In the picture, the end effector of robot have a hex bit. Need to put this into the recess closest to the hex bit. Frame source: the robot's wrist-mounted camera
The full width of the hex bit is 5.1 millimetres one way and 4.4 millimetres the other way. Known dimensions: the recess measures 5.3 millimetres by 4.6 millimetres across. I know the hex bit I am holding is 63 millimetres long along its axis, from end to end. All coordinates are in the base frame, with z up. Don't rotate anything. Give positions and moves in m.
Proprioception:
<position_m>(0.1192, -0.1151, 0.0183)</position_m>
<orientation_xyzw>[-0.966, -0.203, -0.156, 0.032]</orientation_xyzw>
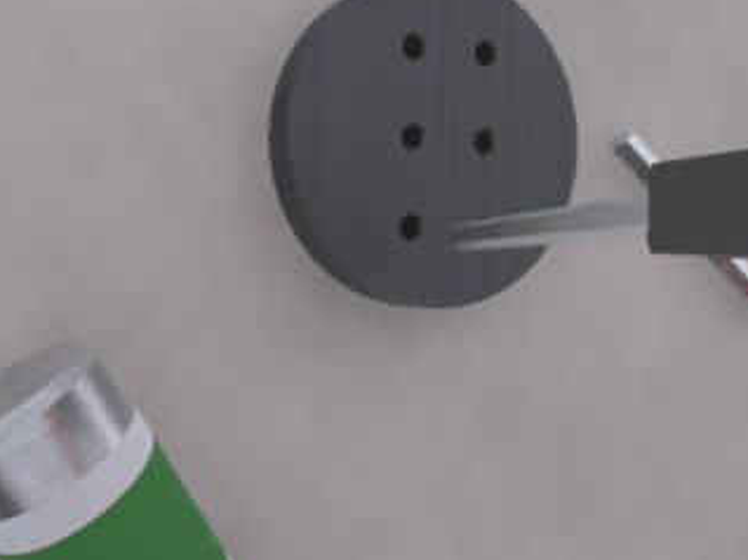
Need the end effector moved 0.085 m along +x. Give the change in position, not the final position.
(0.0850, 0.0000, 0.0000)
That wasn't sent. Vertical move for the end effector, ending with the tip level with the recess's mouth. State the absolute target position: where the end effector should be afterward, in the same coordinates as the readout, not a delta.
(0.1192, -0.1151, 0.0086)
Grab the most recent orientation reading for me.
[-0.966, -0.203, -0.156, 0.032]
